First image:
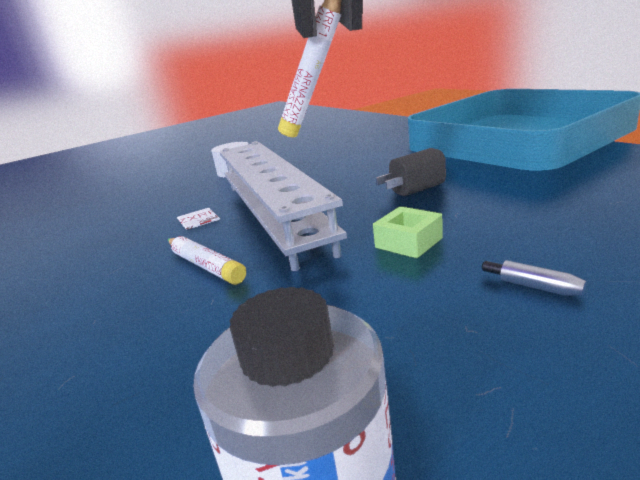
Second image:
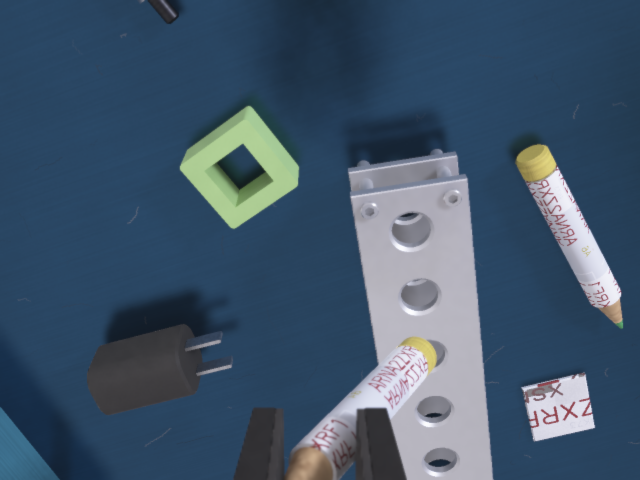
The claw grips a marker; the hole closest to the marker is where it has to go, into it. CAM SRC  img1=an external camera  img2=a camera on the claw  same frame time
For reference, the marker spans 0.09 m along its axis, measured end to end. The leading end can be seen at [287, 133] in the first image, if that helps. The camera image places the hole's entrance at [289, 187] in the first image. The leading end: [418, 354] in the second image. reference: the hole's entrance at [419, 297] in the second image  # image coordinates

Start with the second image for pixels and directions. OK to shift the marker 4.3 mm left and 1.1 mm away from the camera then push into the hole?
No. That move goes the wrong way. Tilt the marker's rear end 23 degrees right and 18 degrees away from the camera, pivoting on its leading end. Shift the marker 4.3 mm right and 1.1 mm away from the camera. Then slide it straight in.
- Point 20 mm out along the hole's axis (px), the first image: [284, 157]
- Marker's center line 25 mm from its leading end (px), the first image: [300, 94]
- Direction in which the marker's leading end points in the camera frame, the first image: [-0.36, 0.80, 0.48]
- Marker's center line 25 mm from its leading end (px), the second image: [388, 386]
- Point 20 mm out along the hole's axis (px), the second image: [426, 329]
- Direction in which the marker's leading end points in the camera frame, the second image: [0.45, -0.24, 0.86]
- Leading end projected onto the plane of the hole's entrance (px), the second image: [407, 296]
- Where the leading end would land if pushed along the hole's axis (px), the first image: [296, 186]
